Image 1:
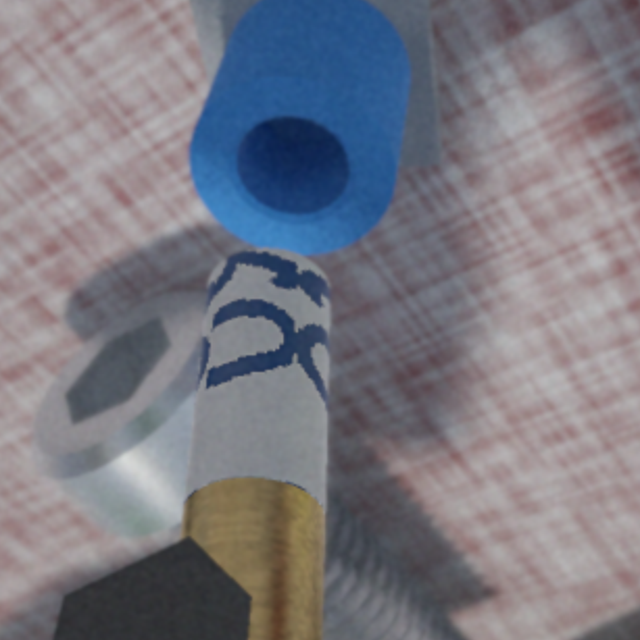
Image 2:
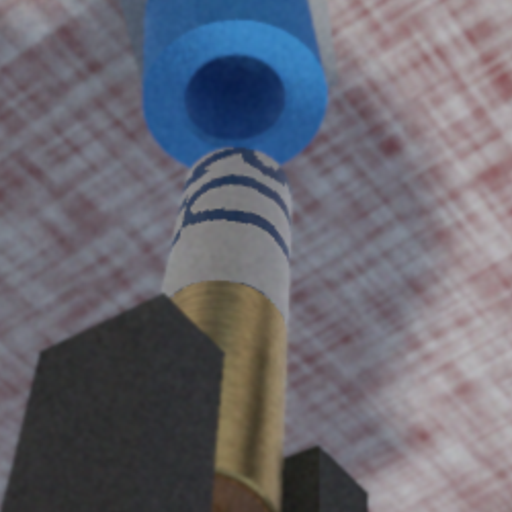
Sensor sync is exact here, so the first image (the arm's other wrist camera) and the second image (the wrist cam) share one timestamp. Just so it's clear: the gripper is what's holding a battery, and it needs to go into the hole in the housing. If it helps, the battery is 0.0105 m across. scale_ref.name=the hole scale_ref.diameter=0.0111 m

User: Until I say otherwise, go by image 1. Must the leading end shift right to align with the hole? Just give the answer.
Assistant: No

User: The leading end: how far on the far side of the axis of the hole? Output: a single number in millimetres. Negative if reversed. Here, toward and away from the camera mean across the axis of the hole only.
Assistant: 0.4

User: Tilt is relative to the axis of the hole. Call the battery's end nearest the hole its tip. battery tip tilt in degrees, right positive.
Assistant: -7.7

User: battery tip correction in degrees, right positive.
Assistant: 7.7

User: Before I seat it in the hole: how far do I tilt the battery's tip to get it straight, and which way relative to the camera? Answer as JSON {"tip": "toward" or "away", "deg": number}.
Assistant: {"tip": "away", "deg": 6.7}

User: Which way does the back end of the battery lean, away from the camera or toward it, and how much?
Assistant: Away from the camera, 6.7 degrees.
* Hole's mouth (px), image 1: [291, 170]
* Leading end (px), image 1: [269, 287]
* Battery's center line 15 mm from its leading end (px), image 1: [260, 428]
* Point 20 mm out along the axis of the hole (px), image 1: [257, 300]
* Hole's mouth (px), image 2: [235, 102]
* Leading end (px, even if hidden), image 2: [237, 194]
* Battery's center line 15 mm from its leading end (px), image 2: [227, 279]
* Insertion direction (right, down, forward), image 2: [-0.10, -0.55, 0.83]
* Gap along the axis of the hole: 17.5 mm
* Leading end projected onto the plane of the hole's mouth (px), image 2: [229, 97]
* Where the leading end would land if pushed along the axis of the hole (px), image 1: [298, 176]
